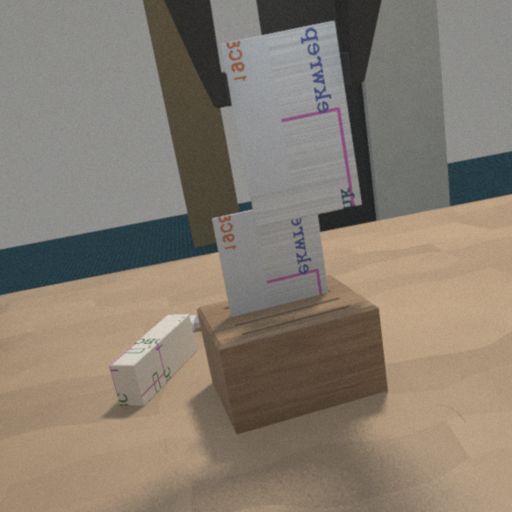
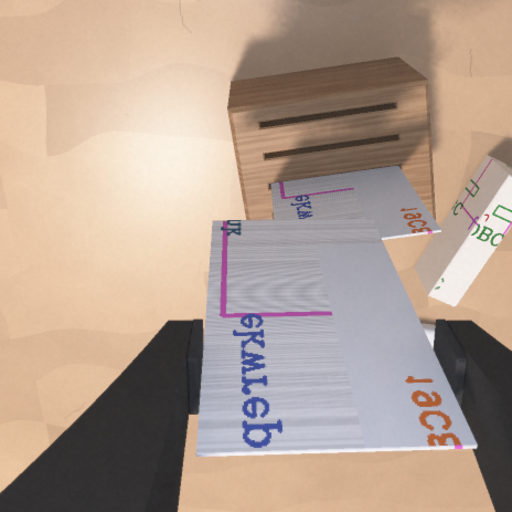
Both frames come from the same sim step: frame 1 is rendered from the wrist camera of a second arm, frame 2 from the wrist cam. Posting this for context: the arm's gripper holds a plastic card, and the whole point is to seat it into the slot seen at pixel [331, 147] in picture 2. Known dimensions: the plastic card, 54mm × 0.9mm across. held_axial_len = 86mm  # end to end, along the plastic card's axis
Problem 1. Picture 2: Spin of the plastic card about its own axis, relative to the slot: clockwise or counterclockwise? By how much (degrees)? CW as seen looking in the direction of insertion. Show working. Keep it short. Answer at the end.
Across its tip, its midline runs from (216, 221) to (367, 218)
Matched to the slot, that would run from (217, 231) to (367, 208)
So it's rolled about 9° clockwise
=> clockwise, 9°
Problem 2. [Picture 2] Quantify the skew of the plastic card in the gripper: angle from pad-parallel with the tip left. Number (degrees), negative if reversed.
2
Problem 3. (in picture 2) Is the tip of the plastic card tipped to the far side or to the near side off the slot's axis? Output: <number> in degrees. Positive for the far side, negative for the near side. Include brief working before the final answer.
Tip at (292, 220)
50 mm back along its center line: (312, 321)
If it were straight, that would be at (307, 316)
The difference has a component of 6.8 px to the far side
At about 3.36 px/mm, that's 6.8 / 3.36 = 2.0 mm
Its rear end leans asin(2.0 / 50) = 2° that way, so its tip points to the near side
=> -2
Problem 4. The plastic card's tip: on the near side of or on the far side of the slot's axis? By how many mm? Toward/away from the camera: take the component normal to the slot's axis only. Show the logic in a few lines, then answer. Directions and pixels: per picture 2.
Picture 2: tip at (292, 220), slot at (331, 147)
Picture 1: tip at (309, 216), slot at (288, 311)
Let g be the gap along the axis, d the offset away from picture 2's camera, and s the offset to the right in picture 2
s ≈ -21.1 mm
In picture 2 it looks 18.0 mm out along the axis: 0.38 g + 0.92 d + 0.11 s = 18.0
In picture 1 it looks 45.1 mm out along the axis: 0.94 g + 0.33 d - 0.13 s = 45.1
Solving: g = 43.6 mm, d = 4.1 mm
=> far side, 4.1 mm
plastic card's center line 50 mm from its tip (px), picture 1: (291, 113)
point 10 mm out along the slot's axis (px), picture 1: (285, 292)
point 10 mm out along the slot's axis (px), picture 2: (335, 156)
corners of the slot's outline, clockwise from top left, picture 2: (264, 154), (399, 134), (399, 140), (265, 159)
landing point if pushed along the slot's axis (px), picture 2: (284, 169)
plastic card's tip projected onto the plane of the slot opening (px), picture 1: (321, 297)
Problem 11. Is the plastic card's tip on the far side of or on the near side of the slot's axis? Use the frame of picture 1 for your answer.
far side
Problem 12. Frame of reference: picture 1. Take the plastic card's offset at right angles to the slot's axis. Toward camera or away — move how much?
12.0 mm toward the camera.
